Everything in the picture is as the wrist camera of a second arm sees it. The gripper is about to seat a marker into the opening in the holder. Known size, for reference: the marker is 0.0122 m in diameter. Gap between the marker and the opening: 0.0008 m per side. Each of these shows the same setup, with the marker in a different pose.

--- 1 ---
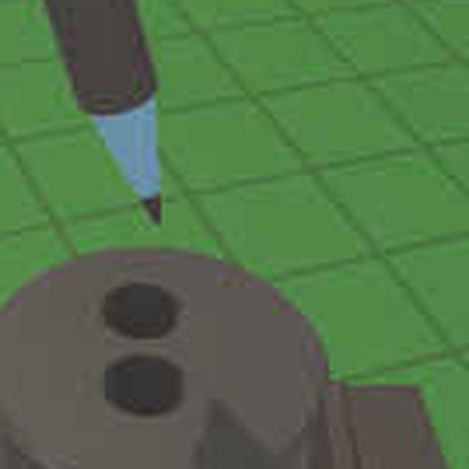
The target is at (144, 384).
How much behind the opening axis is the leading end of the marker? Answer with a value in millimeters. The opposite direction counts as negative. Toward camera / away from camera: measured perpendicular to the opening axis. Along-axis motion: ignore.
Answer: 11

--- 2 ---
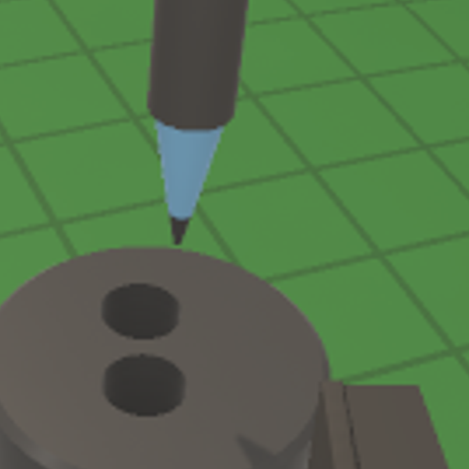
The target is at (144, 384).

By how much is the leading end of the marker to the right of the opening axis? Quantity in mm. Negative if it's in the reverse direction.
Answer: 3

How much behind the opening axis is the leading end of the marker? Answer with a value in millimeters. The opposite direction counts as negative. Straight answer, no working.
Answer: 4

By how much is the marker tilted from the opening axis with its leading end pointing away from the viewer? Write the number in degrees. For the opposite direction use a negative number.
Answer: 0

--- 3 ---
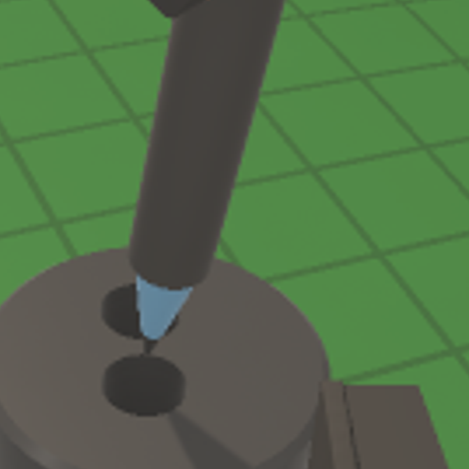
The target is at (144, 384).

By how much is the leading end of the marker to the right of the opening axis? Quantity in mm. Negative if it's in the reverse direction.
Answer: 0

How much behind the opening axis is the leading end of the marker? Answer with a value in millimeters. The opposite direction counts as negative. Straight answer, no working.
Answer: 0

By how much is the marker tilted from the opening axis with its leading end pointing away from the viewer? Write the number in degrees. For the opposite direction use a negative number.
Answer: 11

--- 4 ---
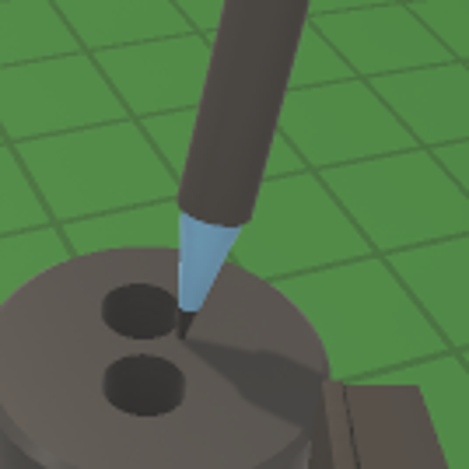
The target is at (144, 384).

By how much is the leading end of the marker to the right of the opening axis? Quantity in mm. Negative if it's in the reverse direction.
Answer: 5

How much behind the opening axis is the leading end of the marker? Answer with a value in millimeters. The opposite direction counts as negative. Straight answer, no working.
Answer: 11

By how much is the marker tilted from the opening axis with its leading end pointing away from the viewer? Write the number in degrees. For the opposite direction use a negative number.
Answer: -12

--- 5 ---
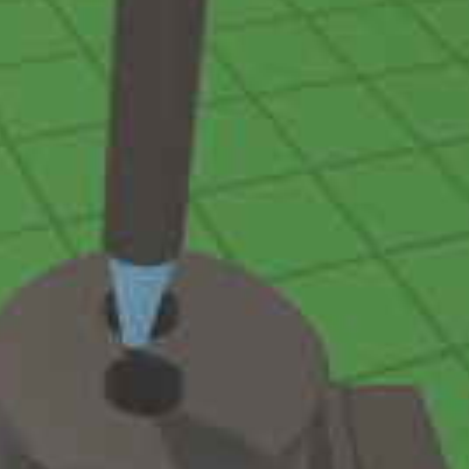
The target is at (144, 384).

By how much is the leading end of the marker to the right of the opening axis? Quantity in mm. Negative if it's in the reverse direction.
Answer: -2

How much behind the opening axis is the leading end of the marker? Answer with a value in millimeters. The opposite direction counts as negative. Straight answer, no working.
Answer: -1

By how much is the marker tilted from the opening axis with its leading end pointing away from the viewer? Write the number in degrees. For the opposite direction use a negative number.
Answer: -5
